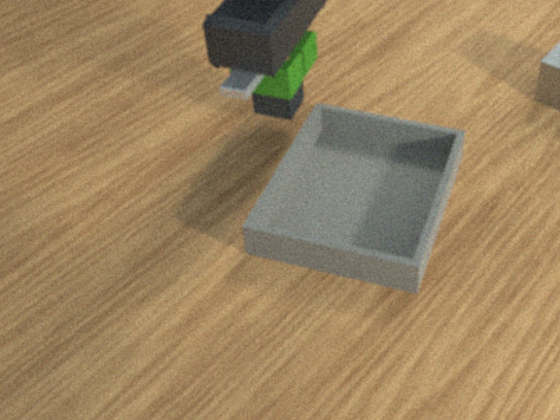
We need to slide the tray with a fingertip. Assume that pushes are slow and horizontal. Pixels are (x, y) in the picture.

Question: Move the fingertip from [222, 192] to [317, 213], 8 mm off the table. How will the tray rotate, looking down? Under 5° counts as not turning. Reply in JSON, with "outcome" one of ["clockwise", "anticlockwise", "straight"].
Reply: {"outcome": "anticlockwise"}
